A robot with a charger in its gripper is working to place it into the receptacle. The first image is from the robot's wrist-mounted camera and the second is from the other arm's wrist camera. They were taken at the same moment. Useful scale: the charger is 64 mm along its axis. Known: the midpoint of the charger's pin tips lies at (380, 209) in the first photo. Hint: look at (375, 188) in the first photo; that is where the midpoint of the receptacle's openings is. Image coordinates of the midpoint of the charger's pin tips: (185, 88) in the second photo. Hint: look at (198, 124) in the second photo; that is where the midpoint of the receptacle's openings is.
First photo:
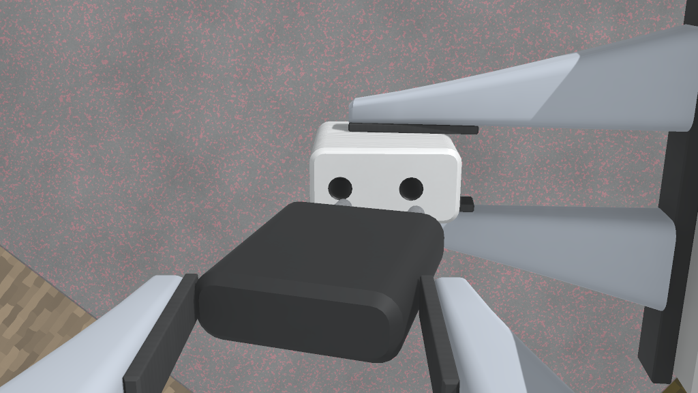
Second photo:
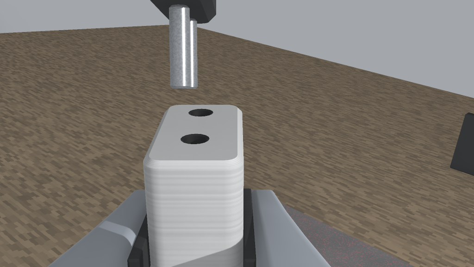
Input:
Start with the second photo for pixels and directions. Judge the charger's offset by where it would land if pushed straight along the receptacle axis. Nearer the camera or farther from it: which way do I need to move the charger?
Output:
Farther from it.
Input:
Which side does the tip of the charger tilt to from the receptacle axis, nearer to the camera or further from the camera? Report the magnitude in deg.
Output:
16° nearer
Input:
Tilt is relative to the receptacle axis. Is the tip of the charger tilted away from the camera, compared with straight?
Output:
No
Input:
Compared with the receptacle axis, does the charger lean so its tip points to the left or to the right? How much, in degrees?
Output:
1° left
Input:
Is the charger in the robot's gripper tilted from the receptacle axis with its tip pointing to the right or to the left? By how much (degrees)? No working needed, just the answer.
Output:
1° left
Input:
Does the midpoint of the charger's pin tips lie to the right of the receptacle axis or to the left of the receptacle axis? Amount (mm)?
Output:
2.8 mm left
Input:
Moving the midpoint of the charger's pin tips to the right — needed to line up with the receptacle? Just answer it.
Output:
Yes
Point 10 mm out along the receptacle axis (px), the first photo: (376, 200)
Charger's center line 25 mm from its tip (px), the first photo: (352, 243)
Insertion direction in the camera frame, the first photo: [0.01, -0.30, 0.95]
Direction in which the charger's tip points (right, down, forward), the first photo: [0.29, -0.29, 0.91]
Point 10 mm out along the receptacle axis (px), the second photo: (196, 84)
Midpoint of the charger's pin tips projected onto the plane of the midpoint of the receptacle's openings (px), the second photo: (186, 126)
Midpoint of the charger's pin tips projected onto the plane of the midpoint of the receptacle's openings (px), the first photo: (379, 198)
